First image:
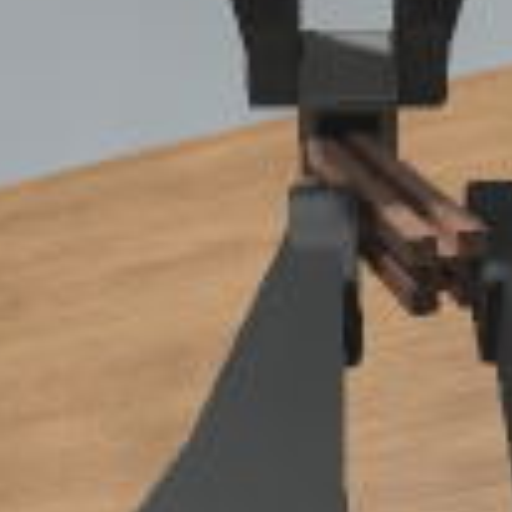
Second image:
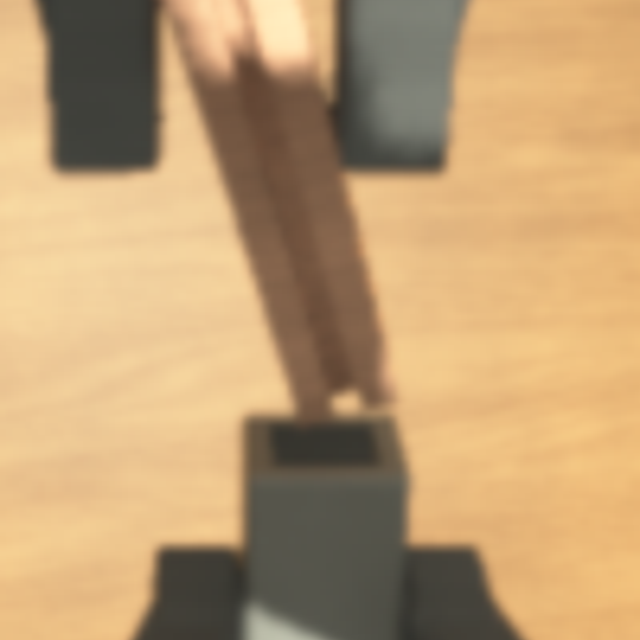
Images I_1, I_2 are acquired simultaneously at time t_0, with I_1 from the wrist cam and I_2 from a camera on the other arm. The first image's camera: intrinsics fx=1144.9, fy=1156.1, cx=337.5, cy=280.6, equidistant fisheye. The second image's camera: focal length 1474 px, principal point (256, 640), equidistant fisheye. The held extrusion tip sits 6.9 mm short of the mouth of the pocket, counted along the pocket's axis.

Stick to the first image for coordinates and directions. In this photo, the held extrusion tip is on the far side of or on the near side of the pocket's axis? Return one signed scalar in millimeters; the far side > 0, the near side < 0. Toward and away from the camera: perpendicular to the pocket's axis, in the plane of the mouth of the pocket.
-0.1
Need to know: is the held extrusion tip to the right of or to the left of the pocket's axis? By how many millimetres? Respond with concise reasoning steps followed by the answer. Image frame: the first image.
Tip at (338, 165), pocket at (348, 141)
Gap along the axis ≈ 6.9 mm
Pushed straight in, it lands at (338, 141)
Its miss has a component of 10.4 px left
Scale that way ≈ 6.0 px/mm
Offset = 10.4 / 6.0 = 1.7 mm
=> left, 1.7 mm
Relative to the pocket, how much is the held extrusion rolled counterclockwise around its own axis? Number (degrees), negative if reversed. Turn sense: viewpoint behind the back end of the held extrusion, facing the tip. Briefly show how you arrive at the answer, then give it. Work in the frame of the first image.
Across its tip, its midline runs from (308, 169) to (368, 161)
Matched to the pocket, that would run from (308, 169) to (368, 161)
So it's rolled about 0°
=> 0
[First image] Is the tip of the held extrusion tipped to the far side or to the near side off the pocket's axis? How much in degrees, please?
far side, 21 degrees
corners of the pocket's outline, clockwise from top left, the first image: (314, 114), (381, 113), (381, 167), (316, 168)
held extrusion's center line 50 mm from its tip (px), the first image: (444, 268)
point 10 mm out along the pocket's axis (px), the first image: (349, 177)
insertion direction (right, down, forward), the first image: [-0.01, -0.67, 0.75]
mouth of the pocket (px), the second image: (323, 442)
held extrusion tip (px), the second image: (343, 379)
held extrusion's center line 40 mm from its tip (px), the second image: (246, 39)
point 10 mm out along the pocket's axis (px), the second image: (327, 350)
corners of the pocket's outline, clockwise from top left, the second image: (268, 420), (372, 421), (383, 466), (271, 466)
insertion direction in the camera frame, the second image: [-0.01, 0.85, 0.53]
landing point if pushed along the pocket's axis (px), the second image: (341, 443)
